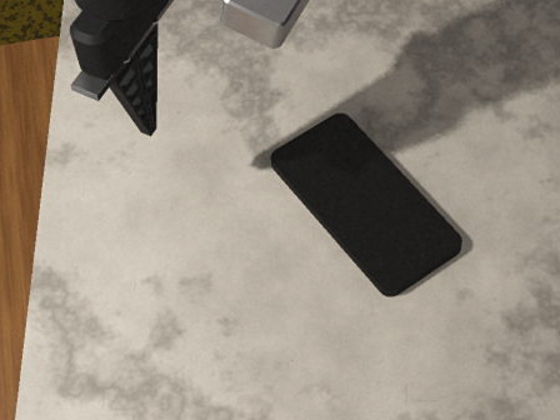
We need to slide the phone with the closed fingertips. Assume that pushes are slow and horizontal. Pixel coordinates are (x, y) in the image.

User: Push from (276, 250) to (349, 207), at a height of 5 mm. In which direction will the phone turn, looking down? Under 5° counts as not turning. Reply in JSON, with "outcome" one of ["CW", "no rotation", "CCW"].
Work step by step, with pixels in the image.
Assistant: In the image, it goes mostly right.
The center of mass is at (364, 201).
The push's line passes through the center of mass.
Pushing right, through the center of mass, slides it with almost no turn.
Answer: {"outcome": "no rotation"}
